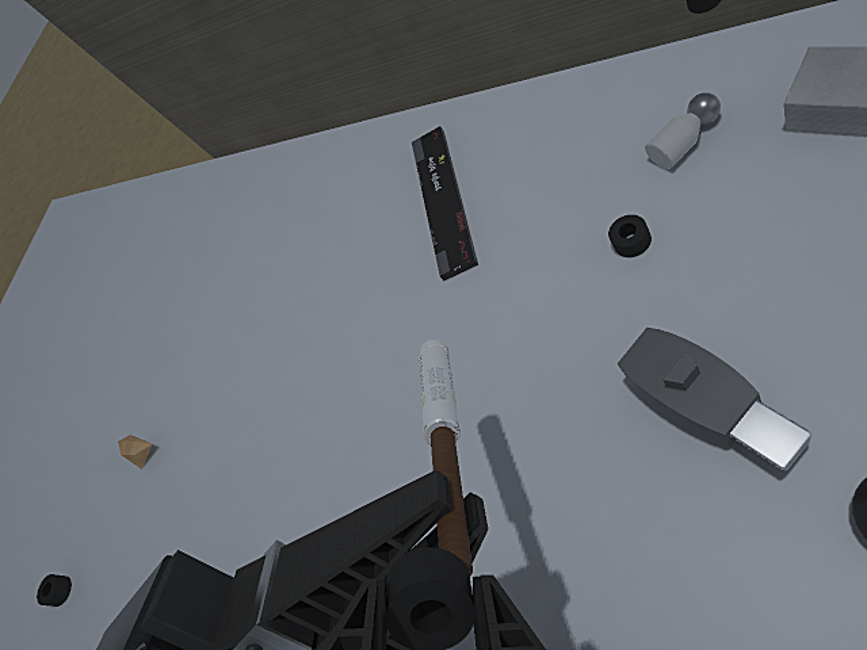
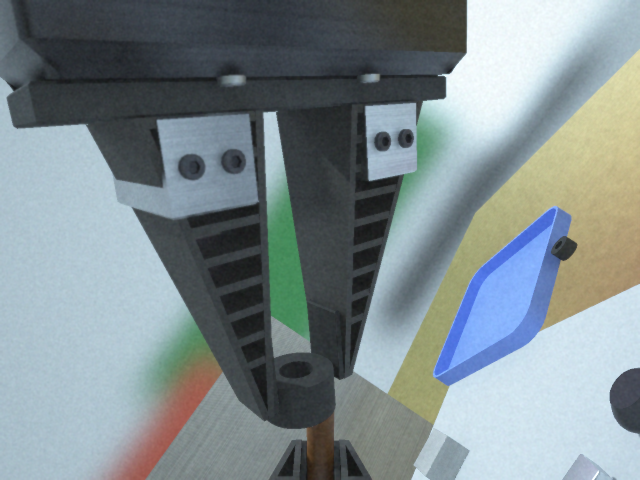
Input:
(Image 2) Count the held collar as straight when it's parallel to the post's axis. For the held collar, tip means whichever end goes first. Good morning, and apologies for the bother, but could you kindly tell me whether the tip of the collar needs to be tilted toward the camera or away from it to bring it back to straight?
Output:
Away
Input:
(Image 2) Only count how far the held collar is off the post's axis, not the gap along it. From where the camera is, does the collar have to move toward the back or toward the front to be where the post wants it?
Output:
back
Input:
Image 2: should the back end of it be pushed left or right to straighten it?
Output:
right
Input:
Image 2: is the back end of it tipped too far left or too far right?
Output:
left
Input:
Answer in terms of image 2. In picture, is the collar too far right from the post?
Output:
No
